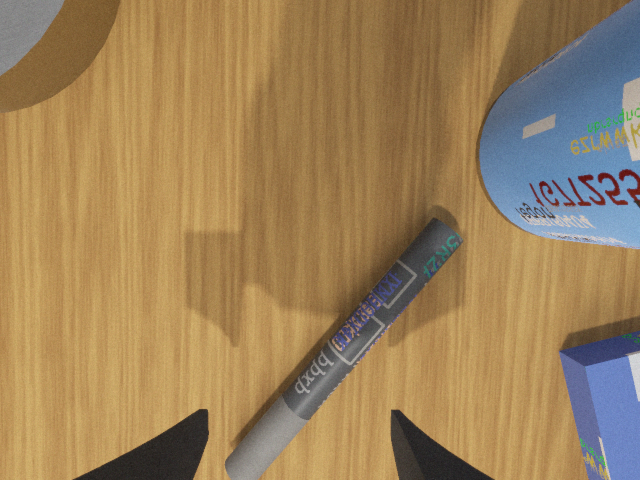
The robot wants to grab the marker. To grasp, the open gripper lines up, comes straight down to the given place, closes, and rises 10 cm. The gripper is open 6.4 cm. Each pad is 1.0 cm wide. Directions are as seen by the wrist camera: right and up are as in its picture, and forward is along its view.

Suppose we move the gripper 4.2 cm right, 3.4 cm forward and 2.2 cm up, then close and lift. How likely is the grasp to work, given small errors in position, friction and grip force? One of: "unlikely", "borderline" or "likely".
borderline

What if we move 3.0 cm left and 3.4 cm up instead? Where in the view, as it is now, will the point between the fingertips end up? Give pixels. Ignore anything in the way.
(213, 326)

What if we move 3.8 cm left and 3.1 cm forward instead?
(213, 390)

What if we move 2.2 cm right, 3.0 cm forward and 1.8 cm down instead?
(354, 433)

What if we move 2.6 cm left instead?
(226, 423)

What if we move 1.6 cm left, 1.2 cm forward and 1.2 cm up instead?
(259, 376)

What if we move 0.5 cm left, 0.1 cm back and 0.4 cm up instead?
(286, 412)
